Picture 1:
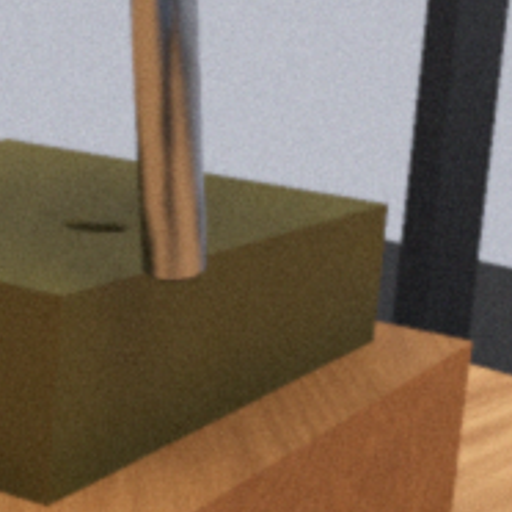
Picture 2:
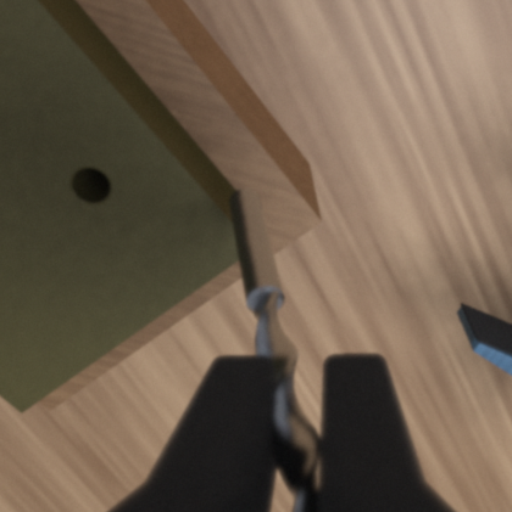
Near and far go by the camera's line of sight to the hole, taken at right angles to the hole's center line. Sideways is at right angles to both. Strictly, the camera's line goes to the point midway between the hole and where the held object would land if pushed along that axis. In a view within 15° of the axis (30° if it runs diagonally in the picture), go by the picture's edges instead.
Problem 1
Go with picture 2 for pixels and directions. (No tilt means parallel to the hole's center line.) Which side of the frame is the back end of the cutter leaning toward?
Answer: Right

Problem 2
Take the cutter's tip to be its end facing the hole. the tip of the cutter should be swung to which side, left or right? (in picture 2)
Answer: right

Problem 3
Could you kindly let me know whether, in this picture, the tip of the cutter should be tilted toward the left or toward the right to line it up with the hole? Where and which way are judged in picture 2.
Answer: The tip should be tilted toward the right.

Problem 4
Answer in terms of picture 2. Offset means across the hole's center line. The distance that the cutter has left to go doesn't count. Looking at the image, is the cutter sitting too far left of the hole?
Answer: No

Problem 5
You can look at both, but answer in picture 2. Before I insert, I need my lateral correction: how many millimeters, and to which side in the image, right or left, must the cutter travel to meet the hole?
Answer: 29.9 mm, left

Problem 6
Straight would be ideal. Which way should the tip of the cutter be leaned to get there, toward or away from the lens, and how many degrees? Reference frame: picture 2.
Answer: Away from the lens, 6.4°

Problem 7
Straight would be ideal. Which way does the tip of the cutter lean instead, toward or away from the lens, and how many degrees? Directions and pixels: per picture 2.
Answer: Toward the lens, 6.4°
